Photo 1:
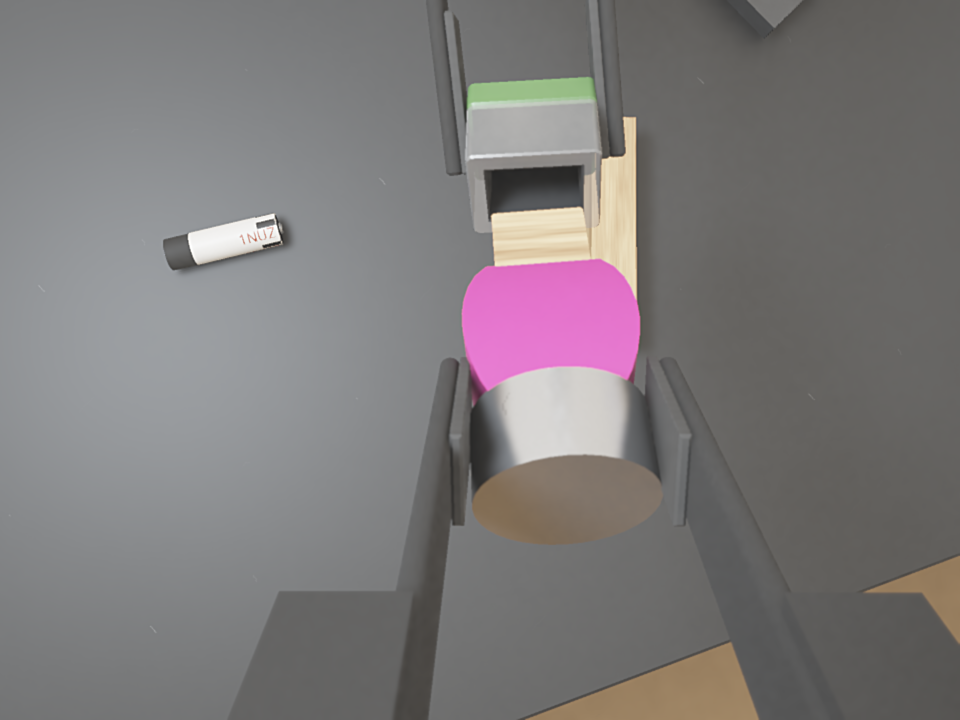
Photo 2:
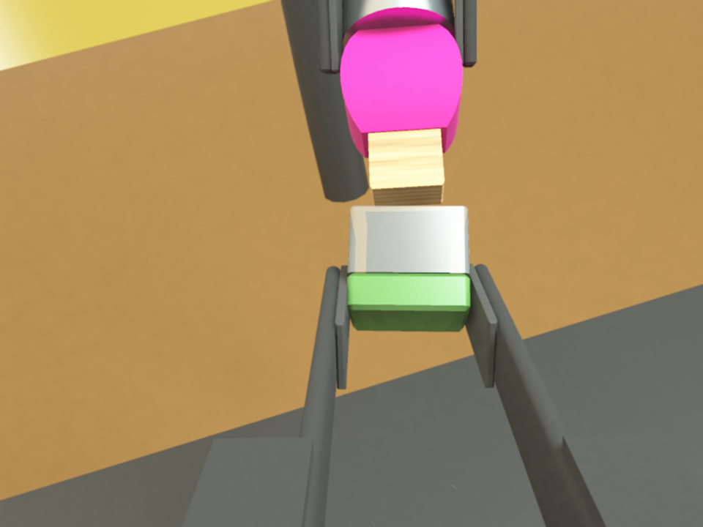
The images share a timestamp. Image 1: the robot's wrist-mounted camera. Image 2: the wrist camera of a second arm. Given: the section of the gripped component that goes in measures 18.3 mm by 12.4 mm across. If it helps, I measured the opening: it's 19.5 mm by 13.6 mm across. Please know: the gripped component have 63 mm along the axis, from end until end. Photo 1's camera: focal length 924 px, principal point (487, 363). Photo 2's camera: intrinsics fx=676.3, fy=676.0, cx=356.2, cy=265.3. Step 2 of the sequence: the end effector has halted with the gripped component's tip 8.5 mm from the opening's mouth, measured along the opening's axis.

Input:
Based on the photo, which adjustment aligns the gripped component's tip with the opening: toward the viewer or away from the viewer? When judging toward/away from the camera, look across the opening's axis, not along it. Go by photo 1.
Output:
Toward

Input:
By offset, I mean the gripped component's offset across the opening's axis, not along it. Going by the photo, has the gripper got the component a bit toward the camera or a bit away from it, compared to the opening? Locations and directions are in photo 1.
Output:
A bit away from the camera, 2.6 mm.

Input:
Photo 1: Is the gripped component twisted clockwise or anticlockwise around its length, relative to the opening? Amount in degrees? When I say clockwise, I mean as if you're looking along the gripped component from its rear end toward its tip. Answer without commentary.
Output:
Clockwise, 1°

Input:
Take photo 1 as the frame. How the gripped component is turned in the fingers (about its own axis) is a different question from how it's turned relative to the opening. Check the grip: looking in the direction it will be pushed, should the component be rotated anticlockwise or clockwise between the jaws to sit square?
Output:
It should be rotated clockwise between the jaws.

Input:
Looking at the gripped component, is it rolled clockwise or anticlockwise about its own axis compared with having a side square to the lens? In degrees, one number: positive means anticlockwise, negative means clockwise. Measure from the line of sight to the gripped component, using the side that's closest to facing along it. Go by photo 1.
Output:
-4
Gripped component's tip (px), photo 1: (537, 231)
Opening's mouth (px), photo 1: (534, 194)
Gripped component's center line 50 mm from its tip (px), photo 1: (559, 434)
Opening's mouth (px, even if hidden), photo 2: (408, 223)
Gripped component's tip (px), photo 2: (407, 196)
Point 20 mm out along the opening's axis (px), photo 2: (408, 151)
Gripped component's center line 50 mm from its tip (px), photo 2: (398, 33)
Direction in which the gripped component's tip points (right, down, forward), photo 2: [0.03, 0.95, -0.32]
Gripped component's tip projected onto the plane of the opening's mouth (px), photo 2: (407, 227)
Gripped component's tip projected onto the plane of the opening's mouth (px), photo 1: (536, 203)
